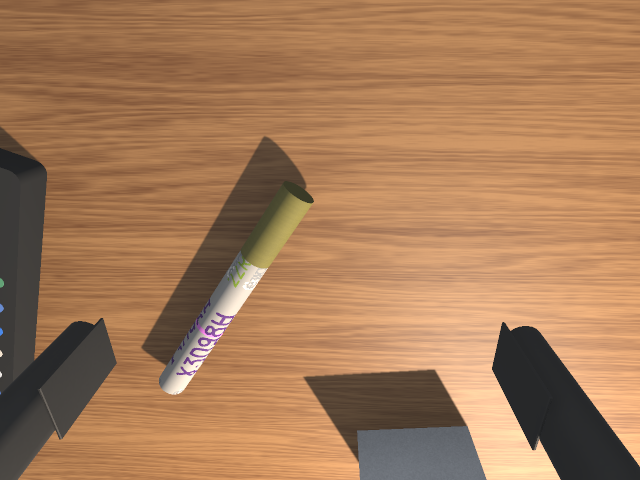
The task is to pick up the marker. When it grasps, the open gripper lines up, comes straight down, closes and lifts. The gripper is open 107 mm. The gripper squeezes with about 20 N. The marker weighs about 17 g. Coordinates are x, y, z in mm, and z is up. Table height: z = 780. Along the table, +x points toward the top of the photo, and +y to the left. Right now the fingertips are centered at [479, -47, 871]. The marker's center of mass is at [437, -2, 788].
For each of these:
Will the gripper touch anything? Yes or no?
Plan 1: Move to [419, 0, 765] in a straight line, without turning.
Yes
